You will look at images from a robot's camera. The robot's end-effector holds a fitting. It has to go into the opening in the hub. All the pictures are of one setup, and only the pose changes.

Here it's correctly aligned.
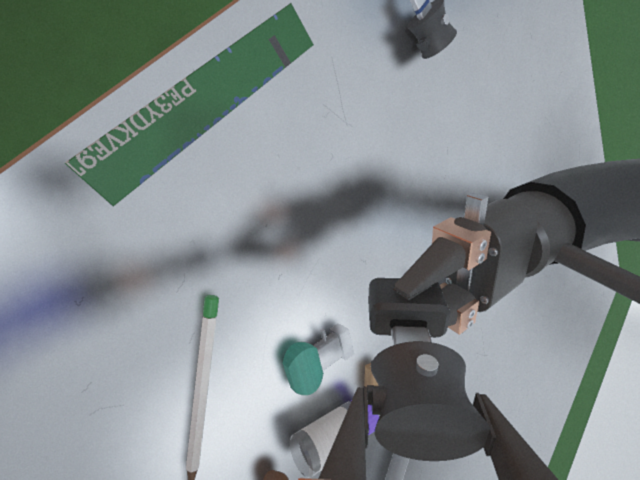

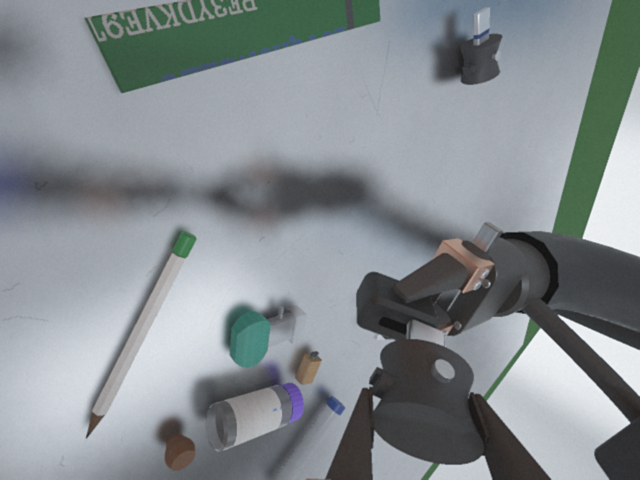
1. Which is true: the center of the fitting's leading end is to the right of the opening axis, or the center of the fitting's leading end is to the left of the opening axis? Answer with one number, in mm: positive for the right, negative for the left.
13.0

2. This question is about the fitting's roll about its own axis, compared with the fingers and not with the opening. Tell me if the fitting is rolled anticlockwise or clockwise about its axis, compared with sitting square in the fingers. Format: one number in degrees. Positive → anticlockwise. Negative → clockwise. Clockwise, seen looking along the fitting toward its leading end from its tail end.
-19

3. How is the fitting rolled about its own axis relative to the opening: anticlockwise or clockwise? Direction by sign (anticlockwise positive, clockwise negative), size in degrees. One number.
3

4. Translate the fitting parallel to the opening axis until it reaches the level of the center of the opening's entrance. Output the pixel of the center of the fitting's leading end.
(425, 326)
